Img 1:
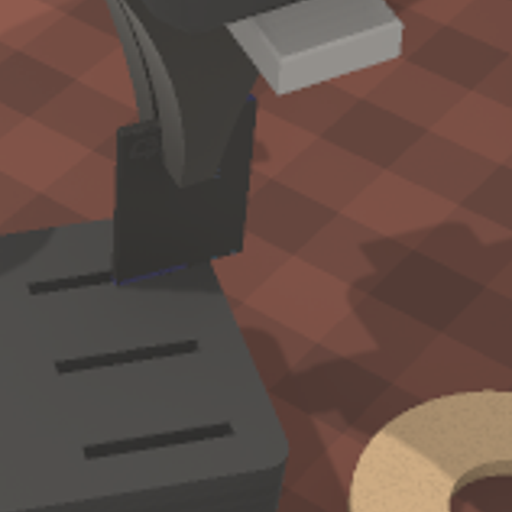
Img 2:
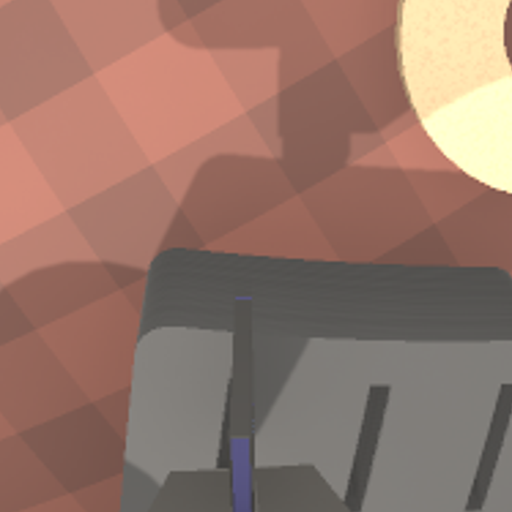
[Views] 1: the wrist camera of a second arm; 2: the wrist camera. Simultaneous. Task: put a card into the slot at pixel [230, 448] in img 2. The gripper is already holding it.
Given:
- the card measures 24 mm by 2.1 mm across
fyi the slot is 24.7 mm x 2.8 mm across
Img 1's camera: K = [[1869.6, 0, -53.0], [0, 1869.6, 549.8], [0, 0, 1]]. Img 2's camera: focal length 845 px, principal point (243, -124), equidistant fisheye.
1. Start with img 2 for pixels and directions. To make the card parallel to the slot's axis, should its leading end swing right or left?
Left

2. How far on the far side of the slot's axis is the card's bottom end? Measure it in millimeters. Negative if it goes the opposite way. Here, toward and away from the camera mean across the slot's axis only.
-14

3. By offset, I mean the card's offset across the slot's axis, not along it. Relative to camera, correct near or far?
Far

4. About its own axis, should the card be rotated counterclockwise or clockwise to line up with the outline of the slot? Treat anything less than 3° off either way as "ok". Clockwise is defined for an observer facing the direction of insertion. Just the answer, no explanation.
Clockwise

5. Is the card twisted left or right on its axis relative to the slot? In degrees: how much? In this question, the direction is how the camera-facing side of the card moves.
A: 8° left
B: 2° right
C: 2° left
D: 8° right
A

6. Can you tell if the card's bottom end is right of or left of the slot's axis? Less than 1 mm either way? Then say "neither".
Right

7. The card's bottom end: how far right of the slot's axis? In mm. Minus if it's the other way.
3

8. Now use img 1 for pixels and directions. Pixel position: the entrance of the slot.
(98, 277)

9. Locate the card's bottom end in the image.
(177, 266)

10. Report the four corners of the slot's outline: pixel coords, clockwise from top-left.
(27, 283), (165, 261), (169, 272), (31, 294)

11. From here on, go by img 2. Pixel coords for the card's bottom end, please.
(245, 371)

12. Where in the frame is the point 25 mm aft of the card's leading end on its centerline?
(243, 483)

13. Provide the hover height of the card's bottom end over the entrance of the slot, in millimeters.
0 mm

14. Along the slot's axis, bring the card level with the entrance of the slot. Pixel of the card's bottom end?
(245, 370)

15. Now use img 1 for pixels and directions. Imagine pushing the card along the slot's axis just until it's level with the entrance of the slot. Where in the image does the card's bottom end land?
(177, 267)
